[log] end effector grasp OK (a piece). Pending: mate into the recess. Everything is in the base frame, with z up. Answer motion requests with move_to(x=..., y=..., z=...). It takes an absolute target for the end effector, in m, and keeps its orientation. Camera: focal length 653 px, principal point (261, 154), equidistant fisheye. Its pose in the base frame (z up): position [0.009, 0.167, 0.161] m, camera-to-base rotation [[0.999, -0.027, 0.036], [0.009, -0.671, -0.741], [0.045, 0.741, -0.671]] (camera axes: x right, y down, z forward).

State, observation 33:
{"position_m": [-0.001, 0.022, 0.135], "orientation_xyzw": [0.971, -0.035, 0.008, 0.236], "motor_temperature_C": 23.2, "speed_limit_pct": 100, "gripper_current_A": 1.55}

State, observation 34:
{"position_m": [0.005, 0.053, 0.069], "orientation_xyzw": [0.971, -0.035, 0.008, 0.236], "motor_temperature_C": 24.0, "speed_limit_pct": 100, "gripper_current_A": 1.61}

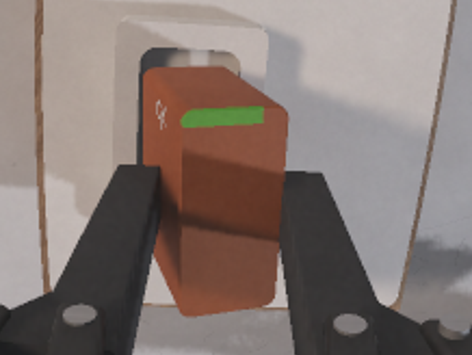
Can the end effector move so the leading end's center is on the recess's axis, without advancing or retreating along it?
move_to(x=0.005, y=0.055, z=0.068)
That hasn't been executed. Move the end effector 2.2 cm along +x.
move_to(x=0.027, y=0.053, z=0.069)
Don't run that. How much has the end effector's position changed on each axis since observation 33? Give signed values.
[0.006, 0.031, -0.066]
